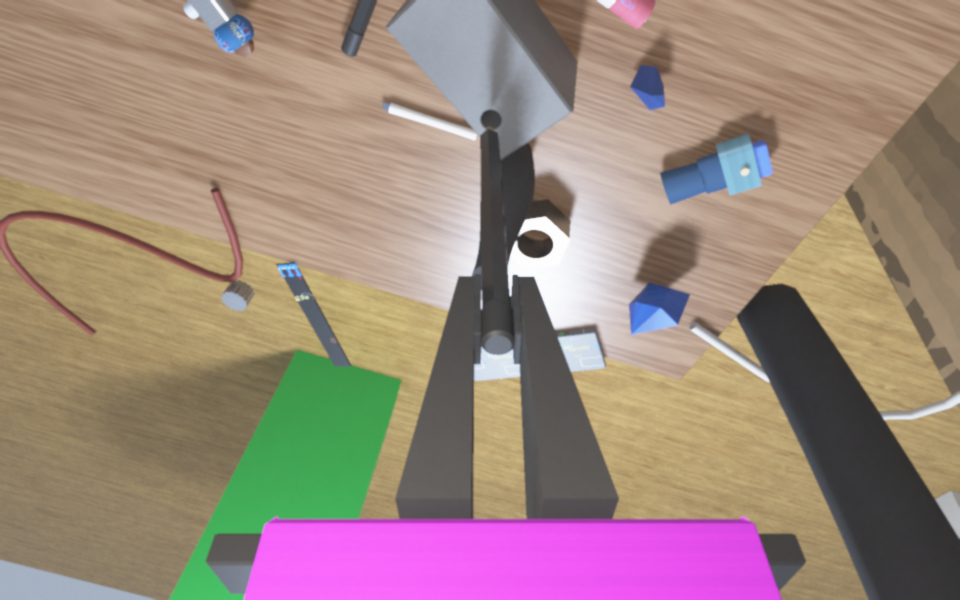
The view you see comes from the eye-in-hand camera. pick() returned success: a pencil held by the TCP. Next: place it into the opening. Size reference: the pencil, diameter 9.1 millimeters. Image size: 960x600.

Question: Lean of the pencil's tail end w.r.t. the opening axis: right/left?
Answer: Right
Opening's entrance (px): (490, 120)
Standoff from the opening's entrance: 6 mm
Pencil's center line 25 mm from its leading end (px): (490, 149)
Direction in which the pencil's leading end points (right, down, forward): [0.00, -0.63, 0.78]
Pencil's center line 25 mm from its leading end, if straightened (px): (480, 153)
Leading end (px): (489, 126)
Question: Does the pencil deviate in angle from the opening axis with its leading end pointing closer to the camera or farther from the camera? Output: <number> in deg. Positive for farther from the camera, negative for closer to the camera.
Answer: 7
